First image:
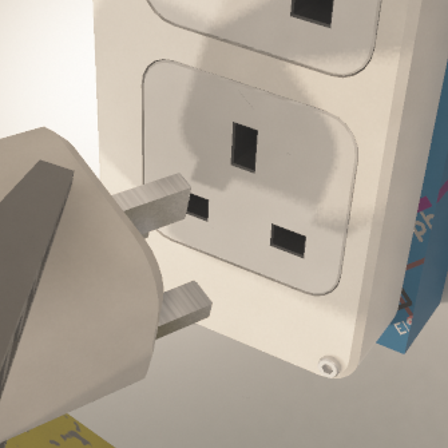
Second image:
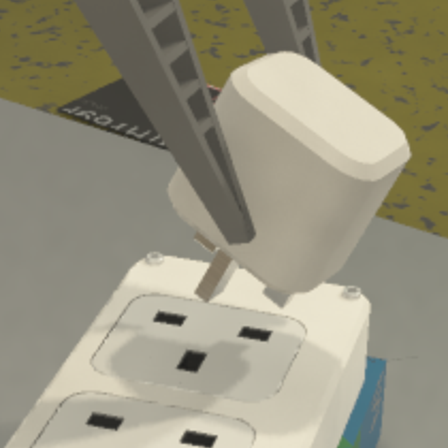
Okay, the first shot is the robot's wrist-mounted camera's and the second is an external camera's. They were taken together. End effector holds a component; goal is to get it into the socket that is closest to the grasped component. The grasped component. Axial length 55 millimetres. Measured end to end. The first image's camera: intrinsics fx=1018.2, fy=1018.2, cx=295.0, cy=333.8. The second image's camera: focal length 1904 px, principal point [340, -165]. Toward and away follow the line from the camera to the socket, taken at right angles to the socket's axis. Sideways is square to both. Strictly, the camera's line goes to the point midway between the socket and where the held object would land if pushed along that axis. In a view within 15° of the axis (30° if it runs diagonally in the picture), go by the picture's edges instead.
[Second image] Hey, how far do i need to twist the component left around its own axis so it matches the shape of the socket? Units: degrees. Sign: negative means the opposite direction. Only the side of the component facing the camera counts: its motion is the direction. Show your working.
Across its leading end, its midline runs from [177, 248] to [267, 320]
Matched to the socket, that would run from [172, 253] to [272, 314]
So it's rolled about 14° left
=> -14
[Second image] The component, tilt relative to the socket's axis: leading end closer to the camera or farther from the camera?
farther
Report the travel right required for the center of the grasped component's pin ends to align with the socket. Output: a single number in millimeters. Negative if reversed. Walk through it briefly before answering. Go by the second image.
Leading end at [222, 283], socket at [201, 345]
Gap along the axis ≈ 16.2 mm
Pushed straight in, it lands at [218, 343]
Its miss has a component of 17.8 px right
Scale that way ≈ 4.11 px/mm
Offset = 17.8 / 4.11 = 4.3 mm
=> -4.3
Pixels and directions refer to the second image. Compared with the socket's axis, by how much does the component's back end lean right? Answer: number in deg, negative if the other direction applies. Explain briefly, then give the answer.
Leading end at [222, 283]
50 mm back along its center line: [318, 121]
If it were straight, that would be at [232, 92]
The difference has a component of 86.6 px right
At about 4.27 px/mm, that's 86.6 / 4.27 = 20.3 mm
Its back end leans asin(20.3 / 50) = 24° that way, so its leading end points left
=> 24
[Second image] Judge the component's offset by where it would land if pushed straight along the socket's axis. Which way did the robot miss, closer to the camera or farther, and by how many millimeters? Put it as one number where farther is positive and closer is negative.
+1.1 mm
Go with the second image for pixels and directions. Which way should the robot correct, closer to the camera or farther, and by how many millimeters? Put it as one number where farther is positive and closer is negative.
-1.1 mm
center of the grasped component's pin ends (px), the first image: [179, 223]
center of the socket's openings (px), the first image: [241, 182]
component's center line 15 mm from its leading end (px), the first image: [107, 249]
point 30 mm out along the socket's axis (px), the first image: [155, 258]
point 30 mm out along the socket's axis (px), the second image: [206, 233]
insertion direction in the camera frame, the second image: [-0.07, 0.96, 0.27]
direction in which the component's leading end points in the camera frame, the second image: [-0.47, 0.83, 0.30]
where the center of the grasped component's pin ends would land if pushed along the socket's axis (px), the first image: [224, 185]
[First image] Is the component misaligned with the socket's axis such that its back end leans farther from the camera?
yes
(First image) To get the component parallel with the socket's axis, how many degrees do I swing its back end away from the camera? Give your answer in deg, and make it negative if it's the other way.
-16
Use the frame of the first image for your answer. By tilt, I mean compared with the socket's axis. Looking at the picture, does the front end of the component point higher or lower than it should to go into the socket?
lower
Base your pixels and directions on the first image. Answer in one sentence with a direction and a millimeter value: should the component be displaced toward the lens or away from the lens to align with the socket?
It should be displaced 4.1 mm toward the lens.
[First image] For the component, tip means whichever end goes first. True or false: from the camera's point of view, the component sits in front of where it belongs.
False
